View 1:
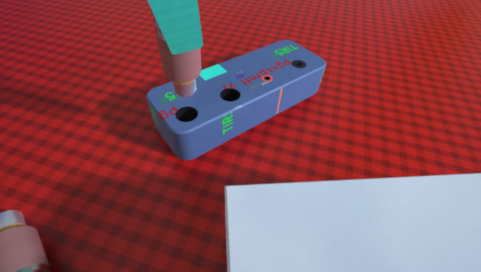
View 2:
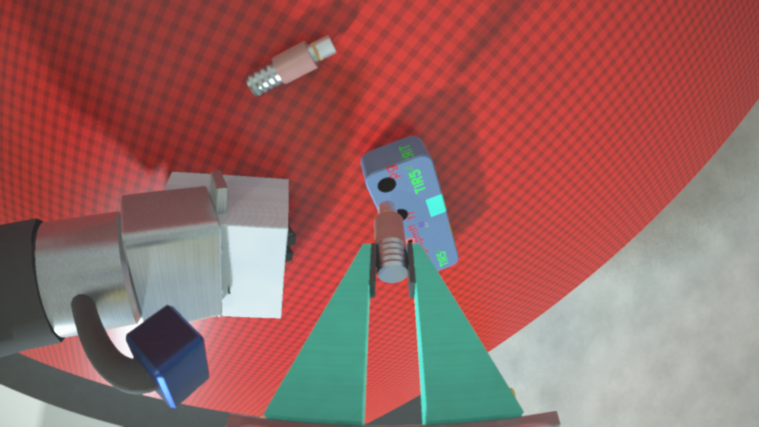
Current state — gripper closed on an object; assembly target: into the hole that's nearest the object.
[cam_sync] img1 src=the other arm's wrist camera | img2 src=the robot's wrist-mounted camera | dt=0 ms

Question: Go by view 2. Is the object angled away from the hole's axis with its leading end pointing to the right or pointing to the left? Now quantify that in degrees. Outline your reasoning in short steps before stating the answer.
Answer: Leading end at (387, 207)
30 mm back along its center line: (390, 249)
If it were straight, that would be at (399, 248)
The difference has a component of 8.8 px to the left
At about 2.09 px/mm, that's 8.8 / 2.09 = 4.2 mm
Its tail end leans asin(4.2 / 30) = 8° that way, so its leading end points to the right
So: 8° right

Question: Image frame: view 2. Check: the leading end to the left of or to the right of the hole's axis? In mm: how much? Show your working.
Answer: Leading end at (387, 207), hole at (386, 185)
Gap along the axis ≈ 17.8 mm
Pushed straight in, it lands at (381, 186)
Its miss has a component of 6.0 px to the left
Scale that way ≈ 1.75 px/mm
Offset = 6.0 / 1.75 = 3.4 mm
So: 3.4 mm left
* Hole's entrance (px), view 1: (186, 114)
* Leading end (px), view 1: (184, 89)
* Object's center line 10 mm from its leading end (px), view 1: (182, 71)
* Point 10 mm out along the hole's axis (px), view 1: (184, 98)
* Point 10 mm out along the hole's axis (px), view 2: (390, 196)
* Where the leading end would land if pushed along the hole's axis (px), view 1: (189, 118)

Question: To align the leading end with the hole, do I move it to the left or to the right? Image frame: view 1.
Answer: Left
